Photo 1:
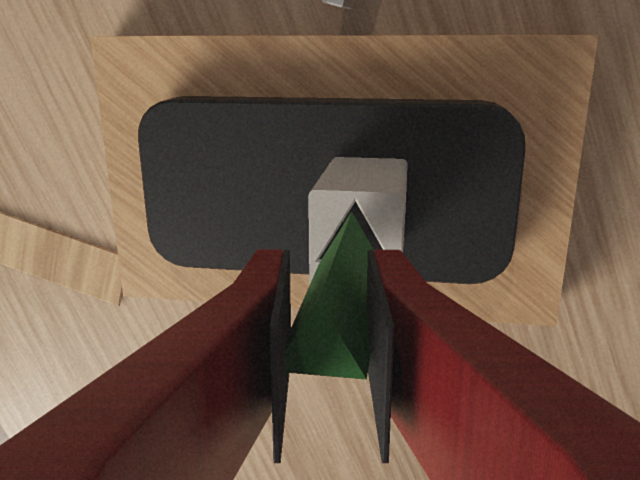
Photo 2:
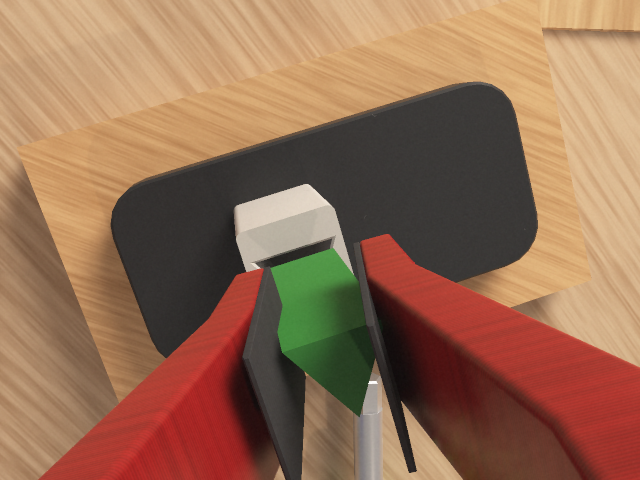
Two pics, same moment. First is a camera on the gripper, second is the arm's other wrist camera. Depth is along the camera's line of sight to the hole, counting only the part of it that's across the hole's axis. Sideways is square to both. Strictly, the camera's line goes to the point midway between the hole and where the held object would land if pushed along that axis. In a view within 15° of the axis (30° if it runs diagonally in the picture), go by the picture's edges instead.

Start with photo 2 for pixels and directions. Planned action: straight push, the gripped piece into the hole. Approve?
Yes. It's lined up and straight, so guide it straight in.
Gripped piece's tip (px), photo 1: (351, 248)
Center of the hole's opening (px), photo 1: (354, 242)
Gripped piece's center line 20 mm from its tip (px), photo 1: (339, 285)
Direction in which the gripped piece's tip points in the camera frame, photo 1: [0.16, -0.33, 0.93]
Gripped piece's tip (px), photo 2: (304, 278)
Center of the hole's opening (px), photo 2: (300, 272)
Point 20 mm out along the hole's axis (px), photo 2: (313, 301)
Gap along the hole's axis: 4.2 mm
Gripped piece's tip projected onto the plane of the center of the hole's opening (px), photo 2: (302, 273)
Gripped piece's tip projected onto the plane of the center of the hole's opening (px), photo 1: (353, 241)
